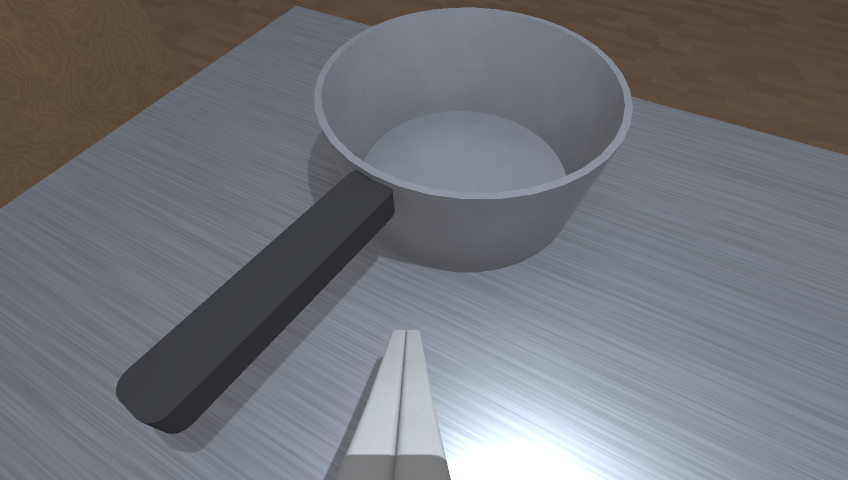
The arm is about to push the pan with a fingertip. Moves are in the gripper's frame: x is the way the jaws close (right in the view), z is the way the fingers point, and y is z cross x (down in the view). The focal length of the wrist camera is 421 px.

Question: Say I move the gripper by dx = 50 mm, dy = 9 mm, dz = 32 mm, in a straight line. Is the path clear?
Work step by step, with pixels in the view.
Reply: Path of the gripper's tip: (406, 335) to (516, 314)
Height above the table: 39 mm to 13 mm
Nothing is in the way.
Answer: Yes.
